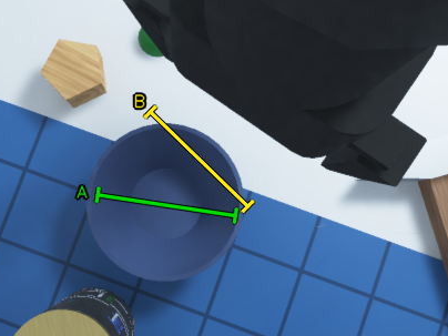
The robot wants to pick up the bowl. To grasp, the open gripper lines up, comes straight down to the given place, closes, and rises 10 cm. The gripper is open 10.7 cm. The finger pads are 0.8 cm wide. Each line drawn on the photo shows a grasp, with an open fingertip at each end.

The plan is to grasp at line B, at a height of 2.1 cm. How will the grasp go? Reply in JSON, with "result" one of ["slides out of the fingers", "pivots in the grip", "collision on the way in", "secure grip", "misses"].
{"result": "slides out of the fingers"}
